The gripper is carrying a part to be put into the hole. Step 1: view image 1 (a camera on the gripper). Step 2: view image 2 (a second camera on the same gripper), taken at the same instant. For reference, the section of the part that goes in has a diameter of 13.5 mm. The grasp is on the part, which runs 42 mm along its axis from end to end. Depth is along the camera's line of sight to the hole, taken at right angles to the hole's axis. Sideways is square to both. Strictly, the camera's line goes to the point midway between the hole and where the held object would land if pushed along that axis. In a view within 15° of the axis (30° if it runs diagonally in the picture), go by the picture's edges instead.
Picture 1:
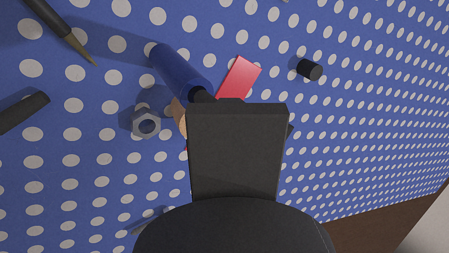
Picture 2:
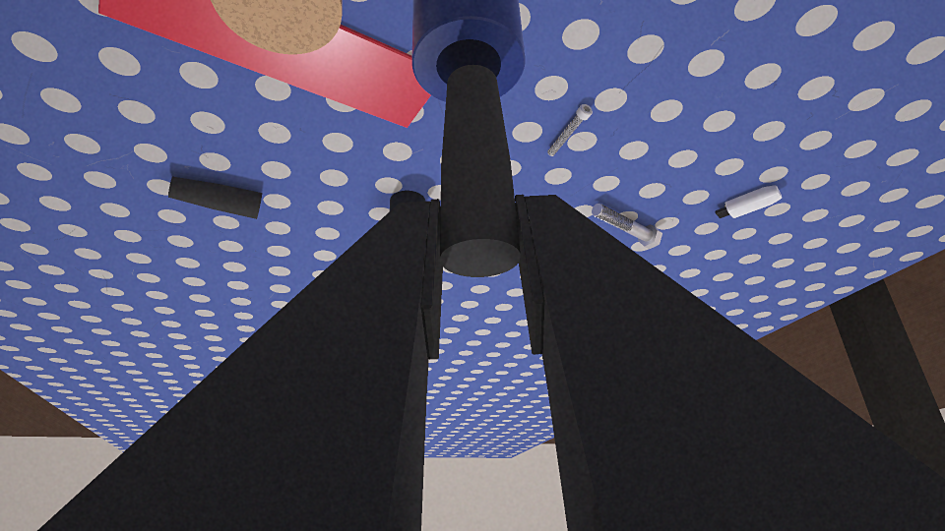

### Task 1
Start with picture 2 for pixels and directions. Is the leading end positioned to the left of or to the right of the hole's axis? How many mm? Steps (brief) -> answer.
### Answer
Leading end at (472, 84), hole at (468, 66)
Gap along the axis ≈ 4.6 mm
Pushed straight in, it lands at (471, 68)
Its miss has a component of 2.6 px to the right
Scale that way ≈ 4.64 px/mm
Offset = 2.6 / 4.64 = 0.6 mm
=> right, 0.6 mm

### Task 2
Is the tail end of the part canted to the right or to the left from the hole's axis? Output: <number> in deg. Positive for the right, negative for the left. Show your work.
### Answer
Leading end at (472, 84)
30 mm back along its center line: (477, 201)
If it were straight, that would be at (478, 201)
The difference has a component of 0.6 px to the left
At about 5.34 px/mm, that's 0.6 / 5.34 = 0.1 mm
Its tail end leans asin(0.1 / 30) = 0° that way
=> 0

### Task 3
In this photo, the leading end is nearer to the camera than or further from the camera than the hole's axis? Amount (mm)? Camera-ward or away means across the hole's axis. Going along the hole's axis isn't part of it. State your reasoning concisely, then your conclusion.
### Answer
Picture 2: leading end at (472, 84), hole at (468, 66)
Picture 1: leading end at (201, 97), hole at (197, 95)
Let g be the gap along the axis, d the offset away from picture 2's camera, and s the offset to the right in picture 2
s ≈ 0.6 mm
In picture 2 it looks 3.7 mm out along the axis: 0.67 g + 0.74 d = 3.7
In picture 1 it looks 0.9 mm across the axis (right is positive): 0.83 d + 0.56 s = 0.9
Solving: g = 4.8 mm, d = 0.7 mm
=> further, 0.7 mm
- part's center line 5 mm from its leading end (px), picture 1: (204, 100)
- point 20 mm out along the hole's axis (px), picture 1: (209, 109)
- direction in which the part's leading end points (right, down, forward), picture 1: [-0.45, -0.50, 0.74]
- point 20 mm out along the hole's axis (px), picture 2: (472, 138)
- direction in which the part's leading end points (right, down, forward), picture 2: [-0.03, -0.89, 0.46]
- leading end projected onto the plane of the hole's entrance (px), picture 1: (198, 94)

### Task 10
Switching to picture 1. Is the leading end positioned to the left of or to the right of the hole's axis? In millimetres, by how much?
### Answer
right, 0.9 mm

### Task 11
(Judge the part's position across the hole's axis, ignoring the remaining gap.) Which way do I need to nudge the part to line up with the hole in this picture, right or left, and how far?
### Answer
Left, 0.9 mm
